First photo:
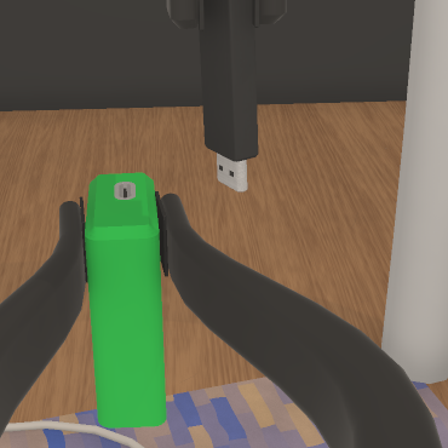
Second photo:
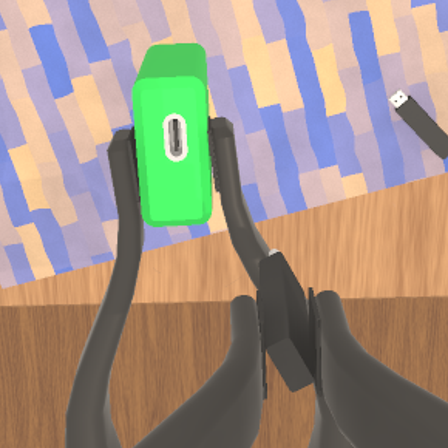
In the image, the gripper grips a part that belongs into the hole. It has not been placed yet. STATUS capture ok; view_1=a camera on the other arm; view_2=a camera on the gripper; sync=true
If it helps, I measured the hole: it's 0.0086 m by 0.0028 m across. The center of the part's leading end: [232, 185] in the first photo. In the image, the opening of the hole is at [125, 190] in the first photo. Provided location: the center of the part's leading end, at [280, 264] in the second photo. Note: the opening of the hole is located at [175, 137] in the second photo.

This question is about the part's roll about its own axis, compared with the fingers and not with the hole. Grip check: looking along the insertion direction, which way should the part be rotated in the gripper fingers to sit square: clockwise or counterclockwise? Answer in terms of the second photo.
Clockwise

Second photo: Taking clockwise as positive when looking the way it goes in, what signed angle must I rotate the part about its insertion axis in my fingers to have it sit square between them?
26°

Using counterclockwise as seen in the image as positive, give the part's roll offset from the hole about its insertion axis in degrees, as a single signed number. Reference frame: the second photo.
26

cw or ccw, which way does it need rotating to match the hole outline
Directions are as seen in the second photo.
cw

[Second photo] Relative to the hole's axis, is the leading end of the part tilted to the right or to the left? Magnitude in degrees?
Right, 2°

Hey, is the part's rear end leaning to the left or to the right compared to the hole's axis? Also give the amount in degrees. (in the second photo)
Left, 2°

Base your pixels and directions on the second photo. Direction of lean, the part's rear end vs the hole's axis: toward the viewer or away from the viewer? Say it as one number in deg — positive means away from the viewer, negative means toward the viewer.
0

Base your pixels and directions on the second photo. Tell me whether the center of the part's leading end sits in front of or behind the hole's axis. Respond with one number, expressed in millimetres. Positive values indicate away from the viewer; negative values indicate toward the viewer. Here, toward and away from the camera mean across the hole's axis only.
26.6

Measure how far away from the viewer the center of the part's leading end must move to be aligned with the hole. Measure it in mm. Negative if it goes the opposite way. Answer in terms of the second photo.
-26.6
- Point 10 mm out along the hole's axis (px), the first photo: [122, 150]
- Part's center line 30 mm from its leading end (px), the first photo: [226, 34]
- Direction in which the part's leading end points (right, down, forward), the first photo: [0.09, 0.95, 0.31]
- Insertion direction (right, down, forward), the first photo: [0.06, 0.95, 0.31]
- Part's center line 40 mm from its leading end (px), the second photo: [288, 346]
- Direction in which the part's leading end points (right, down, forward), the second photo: [-0.03, -0.31, 0.95]
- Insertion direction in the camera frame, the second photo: [-0.06, -0.31, 0.95]
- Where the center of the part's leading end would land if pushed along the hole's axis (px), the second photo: [277, 246]
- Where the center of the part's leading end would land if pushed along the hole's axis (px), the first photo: [232, 238]

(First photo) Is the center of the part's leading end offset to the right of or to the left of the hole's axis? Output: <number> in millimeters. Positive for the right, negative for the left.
22.8
